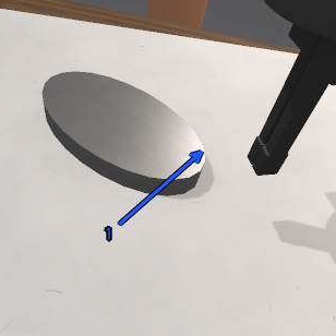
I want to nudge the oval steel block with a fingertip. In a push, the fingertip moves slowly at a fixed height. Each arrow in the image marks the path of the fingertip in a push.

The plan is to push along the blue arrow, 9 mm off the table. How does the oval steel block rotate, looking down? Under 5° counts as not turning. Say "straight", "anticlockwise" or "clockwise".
anticlockwise
